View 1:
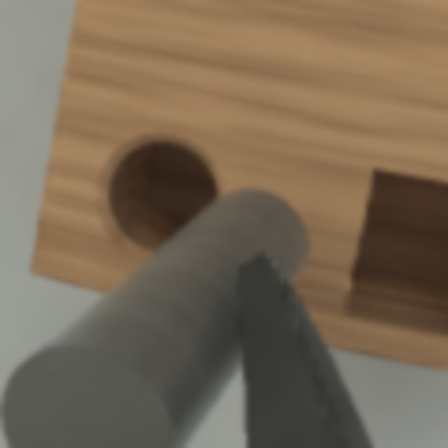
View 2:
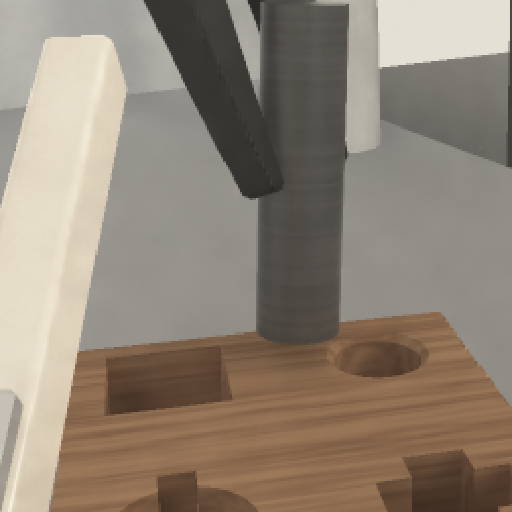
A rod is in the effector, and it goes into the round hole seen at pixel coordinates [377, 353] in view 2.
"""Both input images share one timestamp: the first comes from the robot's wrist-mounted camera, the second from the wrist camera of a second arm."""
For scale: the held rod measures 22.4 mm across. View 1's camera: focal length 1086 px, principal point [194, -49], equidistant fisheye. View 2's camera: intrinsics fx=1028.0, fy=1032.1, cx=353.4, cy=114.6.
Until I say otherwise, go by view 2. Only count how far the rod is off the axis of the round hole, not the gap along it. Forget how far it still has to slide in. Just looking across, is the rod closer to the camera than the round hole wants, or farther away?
closer

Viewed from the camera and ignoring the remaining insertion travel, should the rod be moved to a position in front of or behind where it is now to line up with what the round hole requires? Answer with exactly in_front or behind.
behind

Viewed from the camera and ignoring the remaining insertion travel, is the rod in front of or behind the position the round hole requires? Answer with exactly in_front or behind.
in_front

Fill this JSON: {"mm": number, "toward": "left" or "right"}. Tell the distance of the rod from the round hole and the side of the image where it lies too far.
{"mm": 21, "toward": "left"}

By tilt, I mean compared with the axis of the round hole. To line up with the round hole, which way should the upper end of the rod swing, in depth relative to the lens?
Toward the lens

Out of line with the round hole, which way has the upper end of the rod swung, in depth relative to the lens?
Away from the lens

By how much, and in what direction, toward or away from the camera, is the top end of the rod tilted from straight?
4° away from the camera

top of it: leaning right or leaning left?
right

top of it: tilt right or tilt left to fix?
left

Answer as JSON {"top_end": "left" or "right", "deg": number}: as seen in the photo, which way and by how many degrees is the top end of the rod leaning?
{"top_end": "right", "deg": 3}
